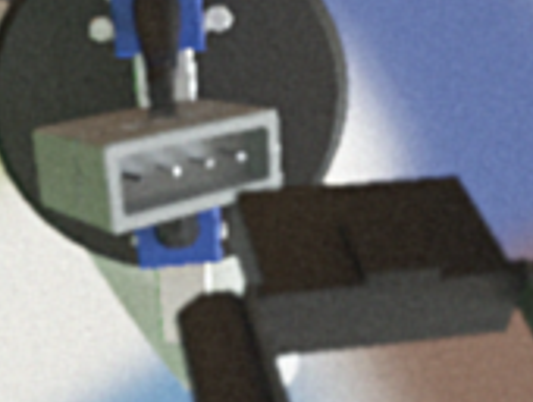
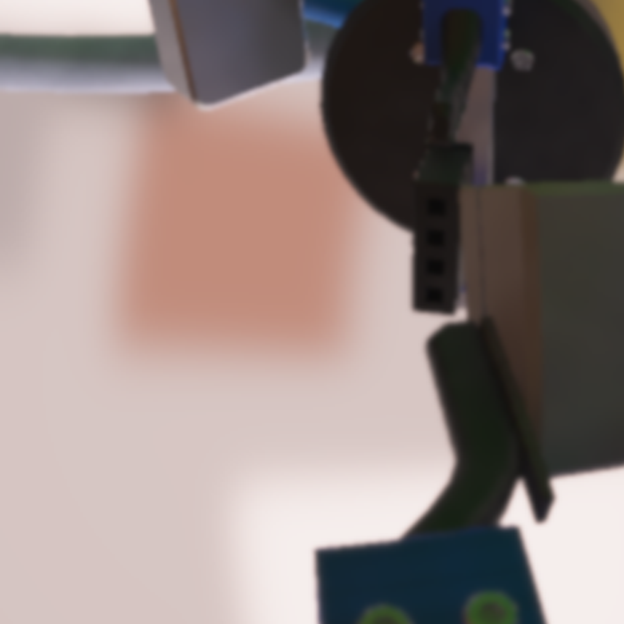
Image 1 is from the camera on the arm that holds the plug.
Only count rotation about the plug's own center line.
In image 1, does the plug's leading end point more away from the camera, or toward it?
away
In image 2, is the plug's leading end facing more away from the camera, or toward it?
toward
